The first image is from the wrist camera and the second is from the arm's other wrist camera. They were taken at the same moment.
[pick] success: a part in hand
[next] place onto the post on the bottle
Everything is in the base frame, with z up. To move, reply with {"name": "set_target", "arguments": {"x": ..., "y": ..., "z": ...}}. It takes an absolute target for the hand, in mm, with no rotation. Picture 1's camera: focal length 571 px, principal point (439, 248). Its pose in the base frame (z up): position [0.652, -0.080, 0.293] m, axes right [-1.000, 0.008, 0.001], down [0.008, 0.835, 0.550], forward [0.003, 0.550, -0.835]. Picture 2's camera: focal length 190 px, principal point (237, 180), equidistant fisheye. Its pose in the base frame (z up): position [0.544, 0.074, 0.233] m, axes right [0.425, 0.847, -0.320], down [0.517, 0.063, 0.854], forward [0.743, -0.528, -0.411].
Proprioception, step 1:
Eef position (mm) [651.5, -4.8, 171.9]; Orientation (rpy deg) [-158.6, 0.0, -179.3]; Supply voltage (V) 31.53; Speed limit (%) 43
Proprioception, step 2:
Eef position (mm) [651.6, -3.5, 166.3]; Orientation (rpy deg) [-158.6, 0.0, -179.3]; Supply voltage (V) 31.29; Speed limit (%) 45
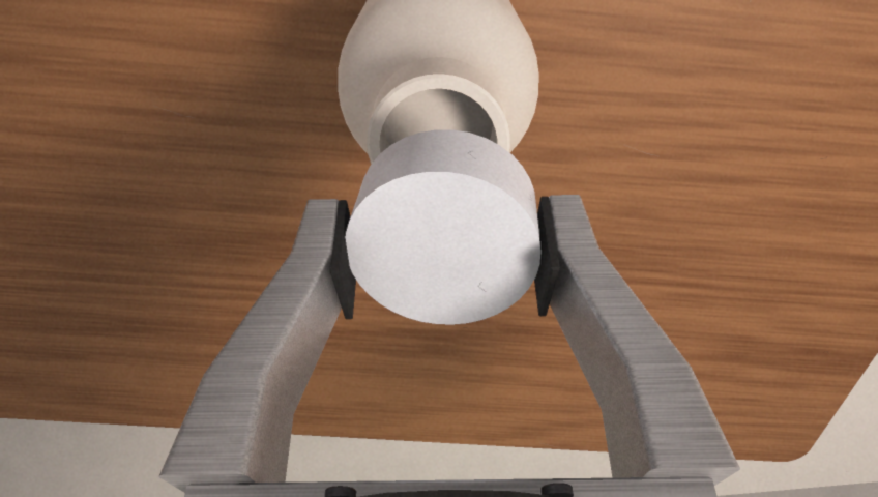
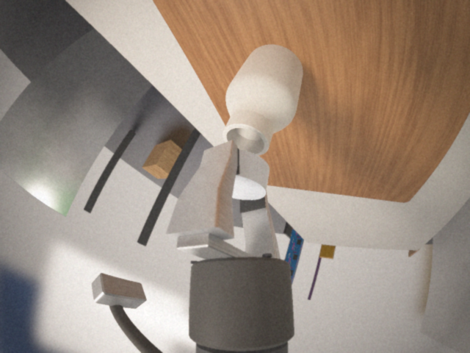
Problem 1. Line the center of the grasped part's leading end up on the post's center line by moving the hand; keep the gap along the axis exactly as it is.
{"name": "set_target", "arguments": {"x": 653.9, "y": -9.6, "z": 166.3}}

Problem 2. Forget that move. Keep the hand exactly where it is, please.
{"name": "set_target", "arguments": {"x": 651.6, "y": -3.5, "z": 166.3}}
